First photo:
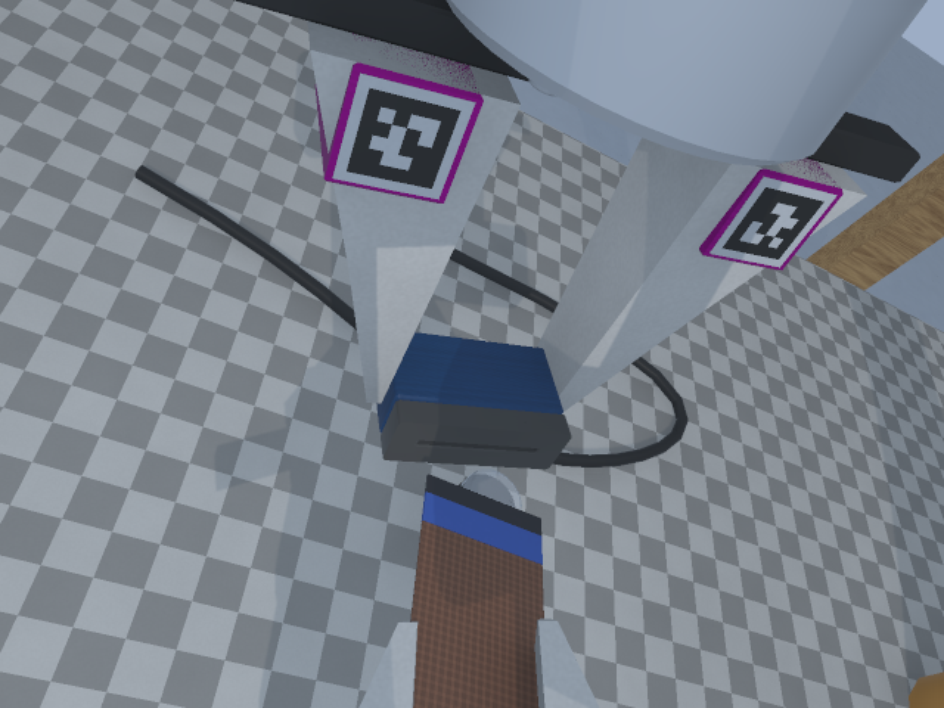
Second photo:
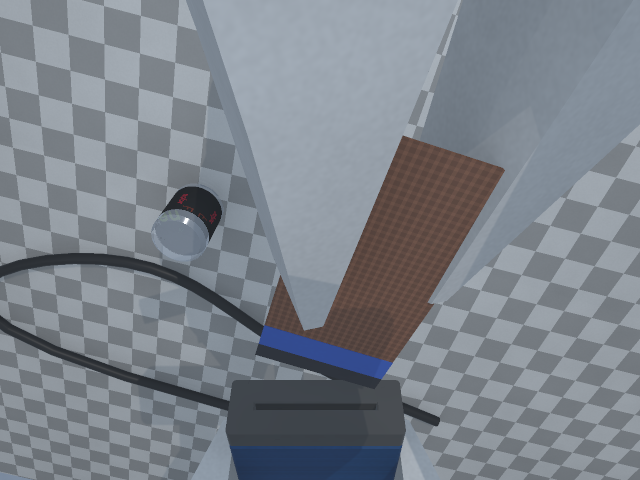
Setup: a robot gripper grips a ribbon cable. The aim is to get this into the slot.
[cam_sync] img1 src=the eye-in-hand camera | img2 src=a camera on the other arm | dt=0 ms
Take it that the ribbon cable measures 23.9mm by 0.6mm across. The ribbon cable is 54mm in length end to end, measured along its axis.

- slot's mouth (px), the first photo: (479, 447)
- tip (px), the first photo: (485, 497)
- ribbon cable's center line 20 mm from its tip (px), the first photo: (481, 595)
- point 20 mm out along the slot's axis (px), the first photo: (500, 543)
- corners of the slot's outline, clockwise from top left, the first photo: (419, 441), (538, 449), (535, 453), (416, 445)
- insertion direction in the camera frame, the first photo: [-0.18, -0.74, 0.65]
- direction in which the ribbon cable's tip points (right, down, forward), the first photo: [0.04, -0.65, 0.76]
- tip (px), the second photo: (315, 370)
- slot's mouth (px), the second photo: (315, 406)
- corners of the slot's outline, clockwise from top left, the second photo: (255, 402), (376, 402), (377, 409), (254, 409)
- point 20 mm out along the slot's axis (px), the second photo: (315, 347)
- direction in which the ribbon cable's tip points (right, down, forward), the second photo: [-0.25, 0.67, 0.70]
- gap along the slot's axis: 9.7 mm
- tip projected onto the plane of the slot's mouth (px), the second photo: (315, 397)
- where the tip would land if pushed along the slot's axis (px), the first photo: (475, 453)

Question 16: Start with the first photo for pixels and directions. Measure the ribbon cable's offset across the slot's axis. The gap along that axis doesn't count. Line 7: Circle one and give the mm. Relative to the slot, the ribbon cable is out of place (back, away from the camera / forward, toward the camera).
Back, away from the camera, 1.8 mm

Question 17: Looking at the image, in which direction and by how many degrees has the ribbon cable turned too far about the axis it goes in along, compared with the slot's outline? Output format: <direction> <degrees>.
clockwise 9

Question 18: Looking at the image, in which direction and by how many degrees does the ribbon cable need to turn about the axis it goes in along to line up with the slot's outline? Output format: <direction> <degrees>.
counterclockwise 9

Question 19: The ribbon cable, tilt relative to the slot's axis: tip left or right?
right

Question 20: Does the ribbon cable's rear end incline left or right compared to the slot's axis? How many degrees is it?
11 deg left

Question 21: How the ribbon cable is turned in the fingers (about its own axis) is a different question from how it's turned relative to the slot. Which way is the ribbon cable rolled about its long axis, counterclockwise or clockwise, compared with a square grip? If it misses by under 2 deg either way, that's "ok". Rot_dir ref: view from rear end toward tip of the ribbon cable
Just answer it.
clockwise

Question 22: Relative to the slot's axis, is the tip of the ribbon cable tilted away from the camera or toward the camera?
away

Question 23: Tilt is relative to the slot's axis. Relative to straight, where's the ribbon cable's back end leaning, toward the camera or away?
It's leaning toward the camera.

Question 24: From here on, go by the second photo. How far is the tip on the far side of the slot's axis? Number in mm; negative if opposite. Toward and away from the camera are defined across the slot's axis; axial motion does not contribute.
2.0
